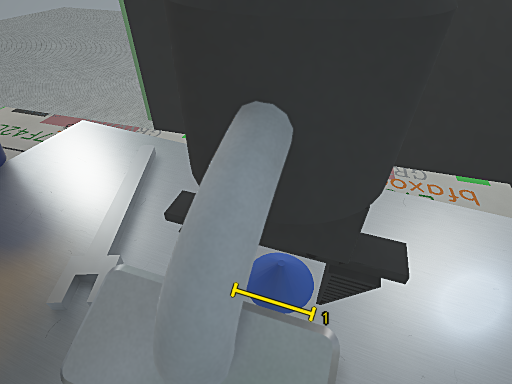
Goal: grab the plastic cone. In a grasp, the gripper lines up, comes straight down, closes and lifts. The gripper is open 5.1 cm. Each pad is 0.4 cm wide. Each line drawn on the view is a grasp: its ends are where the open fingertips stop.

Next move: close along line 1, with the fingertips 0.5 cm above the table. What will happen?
It slips out as the fingers close.
